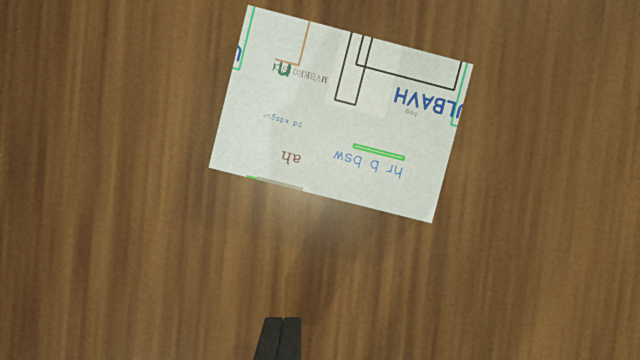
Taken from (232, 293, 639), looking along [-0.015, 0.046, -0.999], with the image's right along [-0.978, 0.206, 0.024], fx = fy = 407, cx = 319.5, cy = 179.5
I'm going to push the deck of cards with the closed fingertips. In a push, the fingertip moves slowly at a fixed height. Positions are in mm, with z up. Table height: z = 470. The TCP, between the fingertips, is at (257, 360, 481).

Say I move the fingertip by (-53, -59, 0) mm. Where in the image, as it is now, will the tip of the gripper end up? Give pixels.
(385, 167)

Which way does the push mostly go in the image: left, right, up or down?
up

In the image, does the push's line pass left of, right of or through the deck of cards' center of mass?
Right of it

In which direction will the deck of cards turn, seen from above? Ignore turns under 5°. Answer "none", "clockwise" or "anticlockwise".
anticlockwise
